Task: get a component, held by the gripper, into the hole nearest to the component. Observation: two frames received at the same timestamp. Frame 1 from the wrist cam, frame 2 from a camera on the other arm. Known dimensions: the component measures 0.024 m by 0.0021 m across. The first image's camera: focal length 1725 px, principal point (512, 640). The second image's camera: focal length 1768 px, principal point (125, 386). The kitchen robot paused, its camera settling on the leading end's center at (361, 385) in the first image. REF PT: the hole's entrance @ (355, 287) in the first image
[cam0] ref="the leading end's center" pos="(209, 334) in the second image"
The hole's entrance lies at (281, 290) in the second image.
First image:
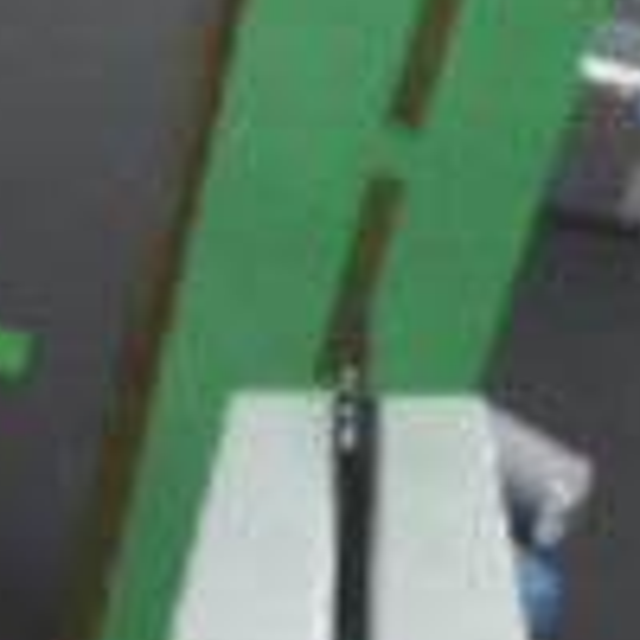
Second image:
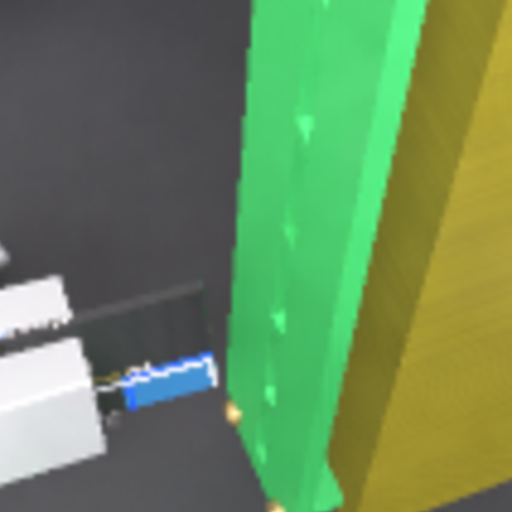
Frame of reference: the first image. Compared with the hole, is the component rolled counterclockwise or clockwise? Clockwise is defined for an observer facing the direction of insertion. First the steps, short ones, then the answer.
Across its leading end, its midline runs from (351, 385) to (371, 385)
Matched to the hole, that would run from (351, 383) to (371, 388)
So it's rolled about 15° counterclockwise
=> counterclockwise

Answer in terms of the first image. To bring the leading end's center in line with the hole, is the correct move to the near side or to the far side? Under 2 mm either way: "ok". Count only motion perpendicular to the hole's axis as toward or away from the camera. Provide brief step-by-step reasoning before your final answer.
The first image: leading end at (361, 385), hole at (355, 287)
The second image: leading end at (209, 334), hole at (281, 290)
Let g be the gap along the axis, d the offset away from the first image's camera, and s the offset to the right in the first image
s ≈ -1.3 mm
In the first image it looks 9.7 mm out along the axis: 0.43 g + 0.9 d + 0.01 s = 9.7
In the second image it looks 13.2 mm out along the axis: 0.98 g + 0.15 d - 0.17 s = 13.2
Solving: g = 12.5 mm, d = 4.8 mm
=> near side

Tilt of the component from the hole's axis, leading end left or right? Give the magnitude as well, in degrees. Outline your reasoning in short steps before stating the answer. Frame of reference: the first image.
Leading end at (361, 385)
30 mm back along its center line: (355, 549)
If it were straight, that would be at (391, 547)
The difference has a component of 34.9 px left
At about 11.31 px/mm, that's 34.9 / 11.31 = 3.1 mm
Its back end leans asin(3.1 / 30) = 6° that way, so its leading end points right
=> right, 6°
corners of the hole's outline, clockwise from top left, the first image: (370, 170), (407, 179), (342, 396), (307, 389)
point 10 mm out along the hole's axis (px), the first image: (364, 330)
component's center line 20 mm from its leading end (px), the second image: (87, 367)
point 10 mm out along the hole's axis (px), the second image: (222, 311)
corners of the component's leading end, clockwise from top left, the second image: (200, 279), (204, 289), (216, 385), (213, 375)
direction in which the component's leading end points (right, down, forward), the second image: [0.96, -0.26, 0.05]
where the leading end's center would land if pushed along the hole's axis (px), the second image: (282, 308)
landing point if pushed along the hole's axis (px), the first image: (351, 330)
